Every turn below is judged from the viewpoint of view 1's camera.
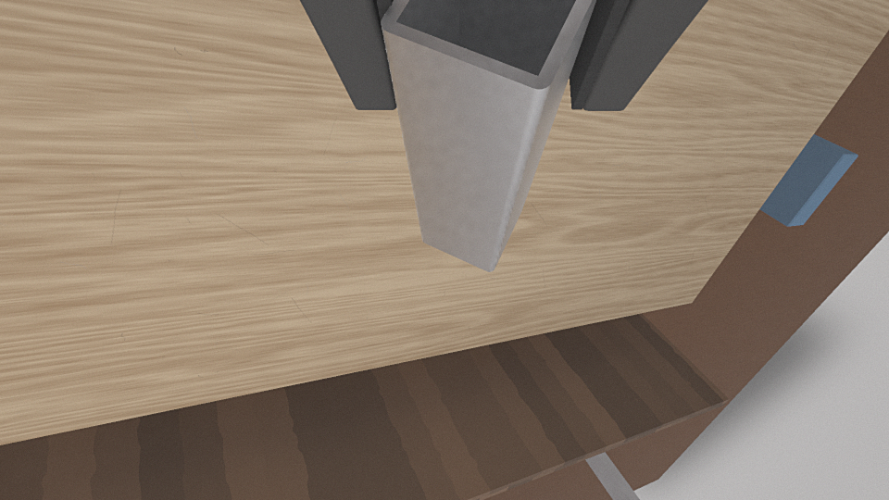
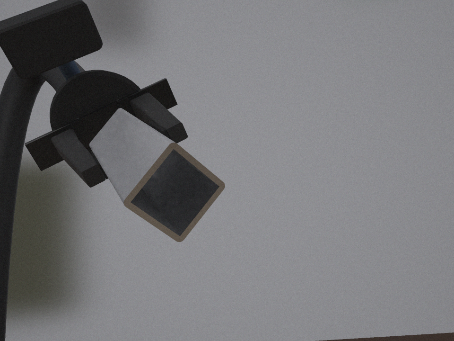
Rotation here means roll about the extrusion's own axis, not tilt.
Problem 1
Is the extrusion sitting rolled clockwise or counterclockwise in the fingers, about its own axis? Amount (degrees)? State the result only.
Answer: Clockwise, 24.9 deg

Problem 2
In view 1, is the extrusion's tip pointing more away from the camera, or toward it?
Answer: Away

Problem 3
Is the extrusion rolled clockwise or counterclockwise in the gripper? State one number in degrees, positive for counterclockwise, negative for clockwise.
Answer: -24.9
